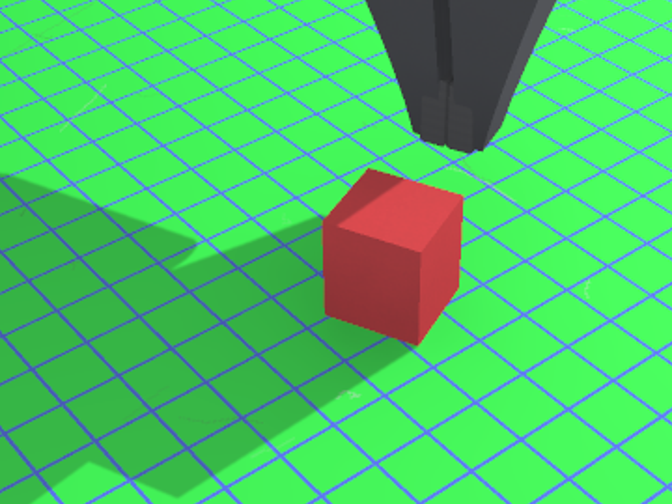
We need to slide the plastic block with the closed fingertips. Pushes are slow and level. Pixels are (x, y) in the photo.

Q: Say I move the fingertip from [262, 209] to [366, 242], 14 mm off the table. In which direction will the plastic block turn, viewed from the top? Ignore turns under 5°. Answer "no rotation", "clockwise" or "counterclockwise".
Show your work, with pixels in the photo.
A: In the photo, it goes mostly right.
The center of mass is at [393, 256]. Projected to the push's height, it's at [393, 250].
The push's line passes through the center of mass.
Pushing right, through the center of mass, slides it with almost no turn.
Answer: no rotation
